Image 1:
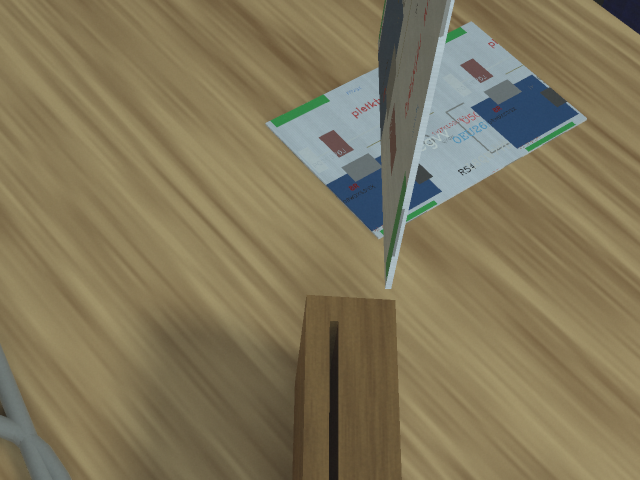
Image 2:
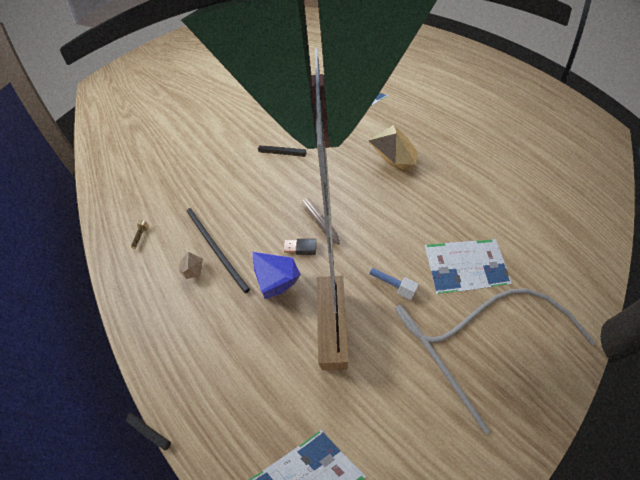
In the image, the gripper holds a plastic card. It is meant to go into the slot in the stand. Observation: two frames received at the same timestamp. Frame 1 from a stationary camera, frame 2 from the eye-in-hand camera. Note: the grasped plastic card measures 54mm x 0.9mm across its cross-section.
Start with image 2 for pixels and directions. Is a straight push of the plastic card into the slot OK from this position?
Yes. It's lined up and straight, so push it straight in.
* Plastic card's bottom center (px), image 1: [383, 156]
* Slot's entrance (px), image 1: [333, 425]
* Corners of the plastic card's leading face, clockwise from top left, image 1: [377, 49], [382, 49], [390, 282], [384, 282]
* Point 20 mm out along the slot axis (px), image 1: [343, 375]
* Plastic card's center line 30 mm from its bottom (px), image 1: [410, 14]
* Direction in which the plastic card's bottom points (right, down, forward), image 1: [-0.08, 0.63, 0.77]
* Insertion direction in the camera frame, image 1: [-0.08, 0.63, 0.77]
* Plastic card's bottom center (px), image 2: [332, 258]
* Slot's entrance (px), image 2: [336, 316]
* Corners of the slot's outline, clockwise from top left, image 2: [334, 283], [336, 282], [339, 352], [337, 352]
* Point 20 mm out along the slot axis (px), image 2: [336, 306]
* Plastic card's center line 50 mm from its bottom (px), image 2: [326, 181]
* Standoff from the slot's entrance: 85.3 mm
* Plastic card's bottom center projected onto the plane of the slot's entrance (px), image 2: [336, 316]
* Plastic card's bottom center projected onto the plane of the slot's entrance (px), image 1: [333, 424]
